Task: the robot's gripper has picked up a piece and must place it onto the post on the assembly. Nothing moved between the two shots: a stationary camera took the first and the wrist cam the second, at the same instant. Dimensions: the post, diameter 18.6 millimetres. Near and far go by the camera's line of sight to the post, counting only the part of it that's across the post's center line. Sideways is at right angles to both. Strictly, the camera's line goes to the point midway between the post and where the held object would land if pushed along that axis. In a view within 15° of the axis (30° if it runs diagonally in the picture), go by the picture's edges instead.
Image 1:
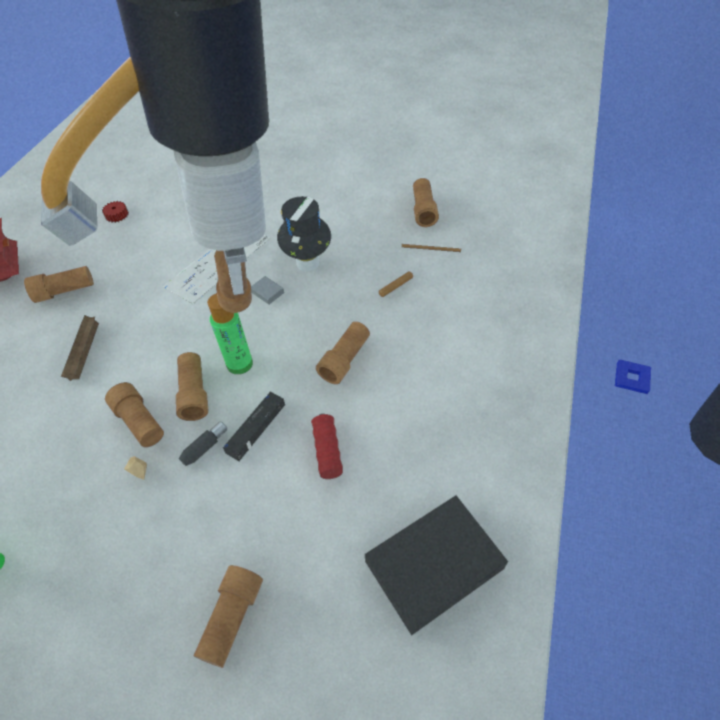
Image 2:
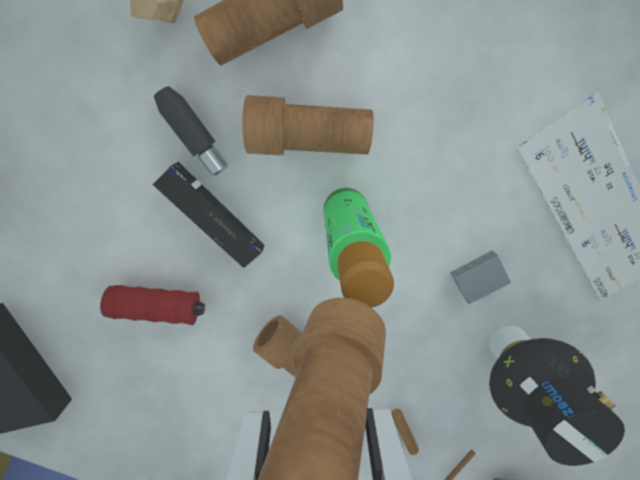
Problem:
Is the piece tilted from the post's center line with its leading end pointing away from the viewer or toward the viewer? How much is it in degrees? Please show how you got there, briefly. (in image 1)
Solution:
If it were straight, the piece would be seen about 45° from end-on
It's seen about 31° from end-on
Its rear end leans 45 - 31 = 14° toward the viewer, so its leading end points away from the viewer
Answer: 14° away
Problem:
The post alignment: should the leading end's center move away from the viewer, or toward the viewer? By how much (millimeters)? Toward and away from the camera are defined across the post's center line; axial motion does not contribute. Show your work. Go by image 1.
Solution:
Image 1: leading end at (235, 298), post at (217, 299)
Image 2: leading end at (346, 329), post at (368, 288)
Let g be the gap along the axis, d the offset away from image 1's camera, and s the offset to the right in image 1
s ≈ 13.3 mm
In image 1 it looks -3.4 mm out along the axis: 0.71 g + 0.7 d - 0.01 s = -3.4
In image 2 it looks -11.1 mm across the axis (right is positive): 0.98 d - 0.22 s = -11.1
Solving: g = 3.6 mm, d = -8.3 mm
Answer: 8.3 mm away
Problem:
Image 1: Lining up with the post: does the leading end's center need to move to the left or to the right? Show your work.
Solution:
Leading end at (235, 298), post at (217, 299)
Gap along the axis ≈ 3.7 mm
Pushed straight on, it lands at (235, 301)
Its miss has a component of 16.5 px to the right
Scale that way ≈ 1.24 px/mm
Offset = 16.5 / 1.24 = 13.3 mm
Answer: Left
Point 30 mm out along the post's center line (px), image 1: (209, 272)
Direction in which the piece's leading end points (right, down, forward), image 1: [-0.13, 0.41, 0.90]
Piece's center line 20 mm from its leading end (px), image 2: (335, 374)
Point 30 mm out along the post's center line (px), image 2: (384, 346)
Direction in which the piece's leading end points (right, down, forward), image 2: [0.23, -0.46, 0.86]
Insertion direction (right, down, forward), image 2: [-0.02, -0.38, 0.92]
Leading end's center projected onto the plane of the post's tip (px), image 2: (345, 322)
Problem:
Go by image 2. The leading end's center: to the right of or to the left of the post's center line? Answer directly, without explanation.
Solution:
Left
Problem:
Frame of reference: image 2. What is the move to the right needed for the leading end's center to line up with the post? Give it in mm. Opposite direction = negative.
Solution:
10.2
